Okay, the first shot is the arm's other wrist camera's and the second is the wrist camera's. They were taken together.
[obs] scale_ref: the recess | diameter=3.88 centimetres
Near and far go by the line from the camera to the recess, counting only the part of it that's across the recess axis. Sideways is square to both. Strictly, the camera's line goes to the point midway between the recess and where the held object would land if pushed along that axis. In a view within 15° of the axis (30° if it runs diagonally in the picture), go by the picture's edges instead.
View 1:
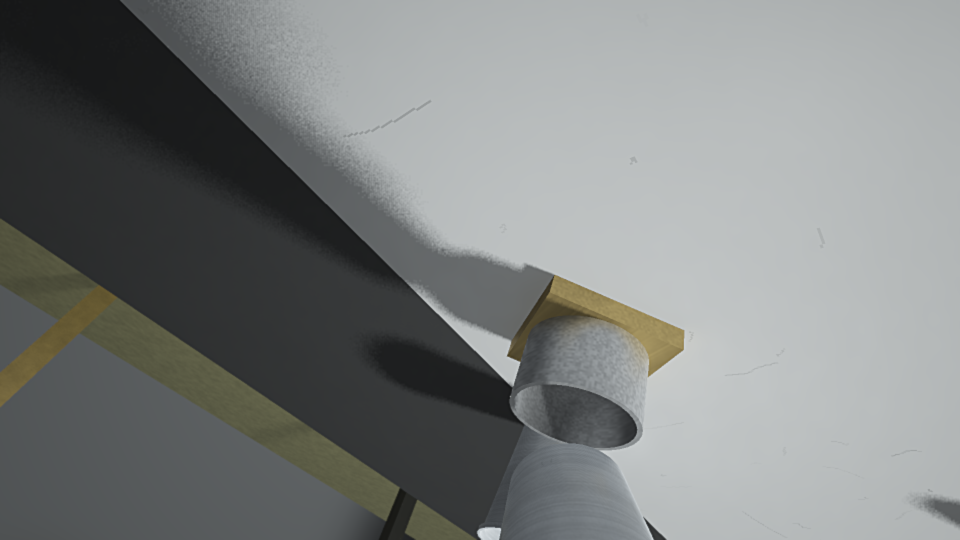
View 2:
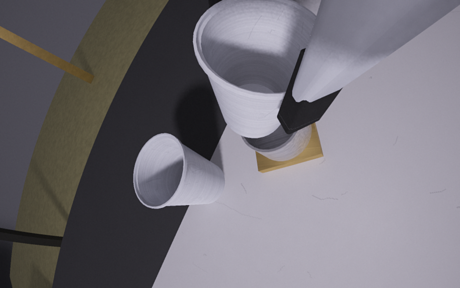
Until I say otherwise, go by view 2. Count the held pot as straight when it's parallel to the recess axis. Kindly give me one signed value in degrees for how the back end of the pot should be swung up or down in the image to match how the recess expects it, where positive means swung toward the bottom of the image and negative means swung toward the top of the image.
+24°
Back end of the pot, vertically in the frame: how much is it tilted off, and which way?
24°, up
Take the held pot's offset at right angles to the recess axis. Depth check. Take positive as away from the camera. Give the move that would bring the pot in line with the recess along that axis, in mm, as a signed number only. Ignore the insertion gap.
+2.0
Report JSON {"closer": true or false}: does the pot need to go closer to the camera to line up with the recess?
{"closer": false}
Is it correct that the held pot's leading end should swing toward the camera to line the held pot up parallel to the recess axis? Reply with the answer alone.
yes
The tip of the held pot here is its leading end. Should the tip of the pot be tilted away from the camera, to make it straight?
No
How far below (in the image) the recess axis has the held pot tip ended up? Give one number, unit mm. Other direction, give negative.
1.6
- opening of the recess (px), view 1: [573, 418]
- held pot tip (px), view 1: [567, 491]
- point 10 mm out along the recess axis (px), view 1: [567, 448]
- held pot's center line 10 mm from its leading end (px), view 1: [571, 520]
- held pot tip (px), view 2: [253, 109]
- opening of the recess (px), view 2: [268, 119]
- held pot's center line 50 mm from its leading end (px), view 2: [263, 47]
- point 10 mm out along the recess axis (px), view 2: [261, 113]
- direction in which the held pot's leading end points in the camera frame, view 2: [0.00, 0.34, 0.94]
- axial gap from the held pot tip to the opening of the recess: 21.7 mm
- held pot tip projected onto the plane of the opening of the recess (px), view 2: [269, 122]
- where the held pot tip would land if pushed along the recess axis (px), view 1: [580, 421]
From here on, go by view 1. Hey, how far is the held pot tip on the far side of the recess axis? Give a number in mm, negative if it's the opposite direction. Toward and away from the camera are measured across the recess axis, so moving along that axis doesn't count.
1.1
